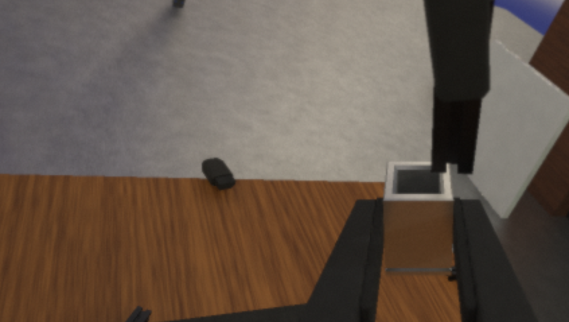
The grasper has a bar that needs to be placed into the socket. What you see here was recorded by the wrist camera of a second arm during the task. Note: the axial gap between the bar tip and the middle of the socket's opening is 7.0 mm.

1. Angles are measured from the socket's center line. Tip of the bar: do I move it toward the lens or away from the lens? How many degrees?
Toward the lens, 19°
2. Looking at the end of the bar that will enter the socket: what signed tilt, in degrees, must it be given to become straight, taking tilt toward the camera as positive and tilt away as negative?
19°
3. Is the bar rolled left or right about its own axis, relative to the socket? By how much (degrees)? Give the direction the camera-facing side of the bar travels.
4° left
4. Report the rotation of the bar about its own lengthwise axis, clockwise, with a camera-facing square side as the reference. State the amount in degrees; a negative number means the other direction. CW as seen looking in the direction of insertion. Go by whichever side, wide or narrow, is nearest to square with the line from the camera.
-3
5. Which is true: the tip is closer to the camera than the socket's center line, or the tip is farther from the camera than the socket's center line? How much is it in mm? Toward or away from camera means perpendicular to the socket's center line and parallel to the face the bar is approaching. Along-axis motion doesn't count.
0.5 mm closer
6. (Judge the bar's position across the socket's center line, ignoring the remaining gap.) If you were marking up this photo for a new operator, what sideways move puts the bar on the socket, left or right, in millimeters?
Left, 8.3 mm
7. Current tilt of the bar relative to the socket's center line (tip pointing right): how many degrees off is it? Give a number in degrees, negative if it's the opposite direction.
-1
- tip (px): x=451, y=156
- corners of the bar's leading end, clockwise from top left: x=432, y=140, x=471, y=142, x=472, y=174, x=430, y=172
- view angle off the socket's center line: 56°
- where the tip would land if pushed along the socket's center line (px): x=451, y=180
